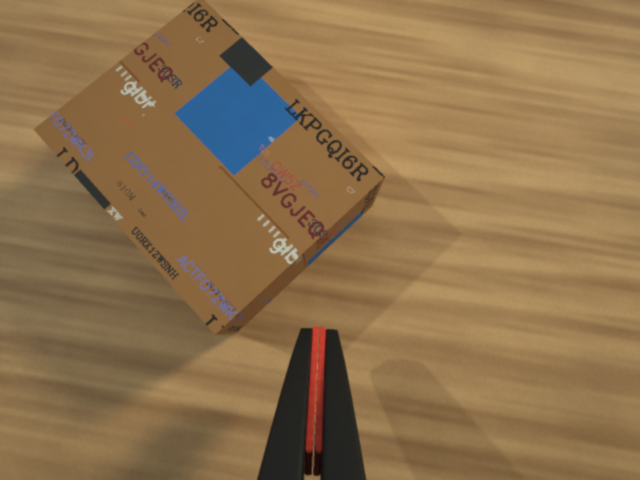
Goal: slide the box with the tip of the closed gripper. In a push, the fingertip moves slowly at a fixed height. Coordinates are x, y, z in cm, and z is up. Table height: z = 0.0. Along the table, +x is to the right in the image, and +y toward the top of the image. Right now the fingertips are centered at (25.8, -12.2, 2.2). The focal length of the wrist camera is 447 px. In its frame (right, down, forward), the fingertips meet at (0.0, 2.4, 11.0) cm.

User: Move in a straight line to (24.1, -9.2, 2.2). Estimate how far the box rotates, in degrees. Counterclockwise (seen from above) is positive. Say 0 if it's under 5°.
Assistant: 0

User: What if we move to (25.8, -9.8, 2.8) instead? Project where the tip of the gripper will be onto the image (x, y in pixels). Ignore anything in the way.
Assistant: (318, 238)

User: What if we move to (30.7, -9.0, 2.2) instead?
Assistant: (507, 211)

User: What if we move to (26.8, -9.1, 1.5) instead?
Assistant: (356, 223)

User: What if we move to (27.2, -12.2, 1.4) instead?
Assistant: (372, 337)

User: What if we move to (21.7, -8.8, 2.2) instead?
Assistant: (165, 205)
